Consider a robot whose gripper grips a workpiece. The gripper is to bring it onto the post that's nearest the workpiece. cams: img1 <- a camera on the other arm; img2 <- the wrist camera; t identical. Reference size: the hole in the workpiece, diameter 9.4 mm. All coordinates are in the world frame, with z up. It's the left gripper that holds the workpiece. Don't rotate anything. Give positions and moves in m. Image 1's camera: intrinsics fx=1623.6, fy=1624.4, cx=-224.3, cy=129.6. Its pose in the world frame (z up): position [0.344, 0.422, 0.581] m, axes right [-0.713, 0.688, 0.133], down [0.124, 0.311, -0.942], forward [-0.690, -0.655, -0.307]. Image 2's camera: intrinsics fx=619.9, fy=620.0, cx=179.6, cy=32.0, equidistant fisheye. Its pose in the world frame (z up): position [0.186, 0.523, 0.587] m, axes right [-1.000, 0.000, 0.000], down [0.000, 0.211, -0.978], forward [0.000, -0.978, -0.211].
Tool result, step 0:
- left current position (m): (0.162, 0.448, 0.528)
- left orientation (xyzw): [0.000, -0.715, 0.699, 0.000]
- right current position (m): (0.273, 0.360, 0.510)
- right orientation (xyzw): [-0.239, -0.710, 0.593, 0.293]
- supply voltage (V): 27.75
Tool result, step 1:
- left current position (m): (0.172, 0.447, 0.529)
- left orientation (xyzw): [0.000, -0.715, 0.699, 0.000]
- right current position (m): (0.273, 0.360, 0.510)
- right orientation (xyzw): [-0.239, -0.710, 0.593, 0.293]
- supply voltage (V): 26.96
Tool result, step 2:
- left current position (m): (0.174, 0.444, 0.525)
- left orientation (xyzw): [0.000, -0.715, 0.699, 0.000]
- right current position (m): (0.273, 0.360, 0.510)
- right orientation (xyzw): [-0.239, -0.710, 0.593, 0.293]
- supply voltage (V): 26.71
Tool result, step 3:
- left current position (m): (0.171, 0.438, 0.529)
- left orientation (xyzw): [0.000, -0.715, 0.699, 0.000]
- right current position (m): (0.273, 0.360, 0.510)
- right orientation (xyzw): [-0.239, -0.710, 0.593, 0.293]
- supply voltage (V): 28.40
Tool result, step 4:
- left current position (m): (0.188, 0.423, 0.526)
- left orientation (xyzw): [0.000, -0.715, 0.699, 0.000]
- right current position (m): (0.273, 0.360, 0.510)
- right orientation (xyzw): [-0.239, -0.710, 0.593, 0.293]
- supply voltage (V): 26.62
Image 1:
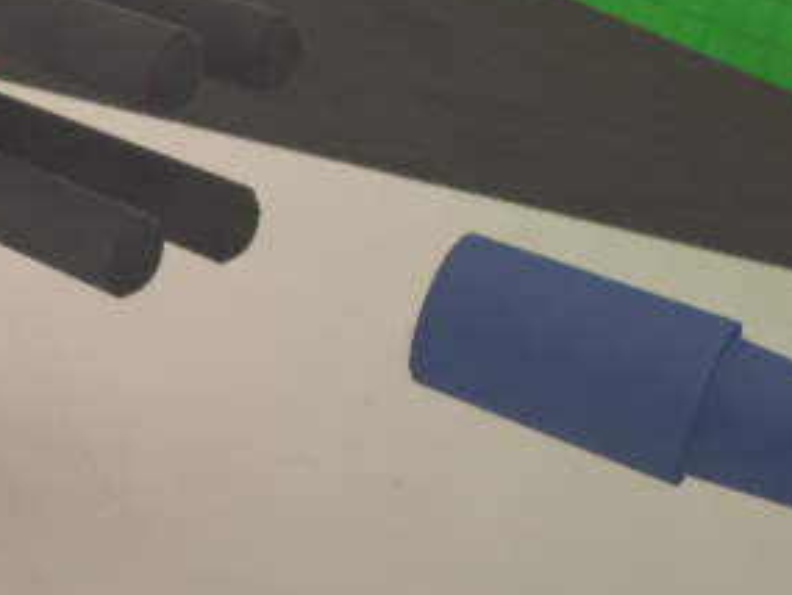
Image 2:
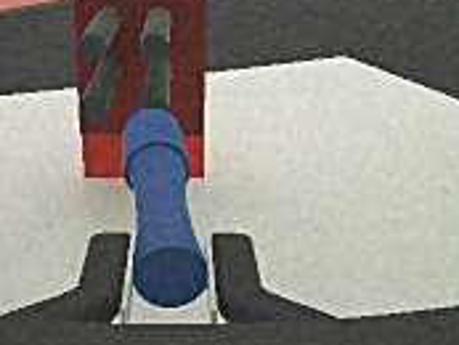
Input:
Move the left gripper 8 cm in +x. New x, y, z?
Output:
(0.268, 0.423, 0.526)
